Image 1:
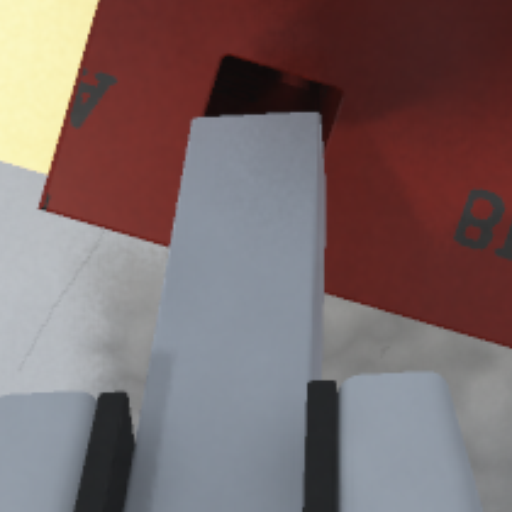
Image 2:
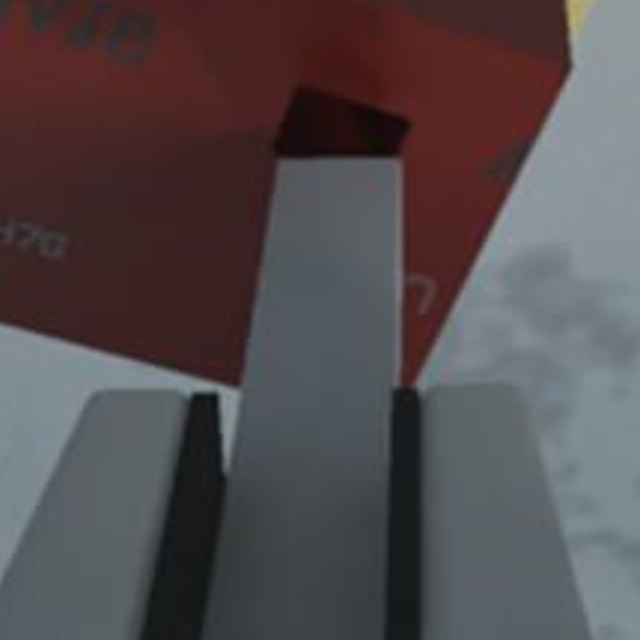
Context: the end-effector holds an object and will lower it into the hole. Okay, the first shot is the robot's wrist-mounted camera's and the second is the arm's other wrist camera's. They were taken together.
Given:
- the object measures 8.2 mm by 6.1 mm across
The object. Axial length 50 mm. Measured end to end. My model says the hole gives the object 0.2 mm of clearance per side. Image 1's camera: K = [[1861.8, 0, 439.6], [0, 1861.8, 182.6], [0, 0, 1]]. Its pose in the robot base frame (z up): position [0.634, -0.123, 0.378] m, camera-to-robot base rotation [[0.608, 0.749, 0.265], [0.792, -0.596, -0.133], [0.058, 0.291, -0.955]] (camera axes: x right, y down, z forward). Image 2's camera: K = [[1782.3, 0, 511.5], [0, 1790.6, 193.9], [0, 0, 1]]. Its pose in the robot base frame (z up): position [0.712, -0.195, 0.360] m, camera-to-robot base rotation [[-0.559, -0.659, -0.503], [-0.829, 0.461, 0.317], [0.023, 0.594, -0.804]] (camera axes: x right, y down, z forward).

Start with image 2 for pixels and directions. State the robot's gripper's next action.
Swing the object's rear end 10° farther from the camera, pivoting on its leading end. Turn it 21° clockwise, as seen from its rear end. Move the object 1 mm farther from the camera. Then slide it straight in.
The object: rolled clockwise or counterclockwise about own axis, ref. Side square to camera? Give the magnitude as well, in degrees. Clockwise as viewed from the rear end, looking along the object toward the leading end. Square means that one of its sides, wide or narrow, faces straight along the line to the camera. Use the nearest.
Counterclockwise, 6°
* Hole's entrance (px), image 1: (270,116)
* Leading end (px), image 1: (259,155)
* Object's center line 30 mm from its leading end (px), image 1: (234,416)
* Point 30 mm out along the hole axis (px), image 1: (253,261)
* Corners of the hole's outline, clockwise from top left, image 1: (223,53), (344,91), (315,177), (196,141)
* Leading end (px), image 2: (341,197)
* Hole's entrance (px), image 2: (340,138)
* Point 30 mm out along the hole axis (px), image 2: (312,434)
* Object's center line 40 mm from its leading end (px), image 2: (307,575)
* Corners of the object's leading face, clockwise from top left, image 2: (278,157), (401,156), (402,236), (282,238)
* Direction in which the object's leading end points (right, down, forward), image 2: [-0.04, -0.45, 0.89]
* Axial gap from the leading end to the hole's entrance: 8 mm
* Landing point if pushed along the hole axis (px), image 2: (347,132)
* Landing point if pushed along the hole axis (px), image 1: (263,124)
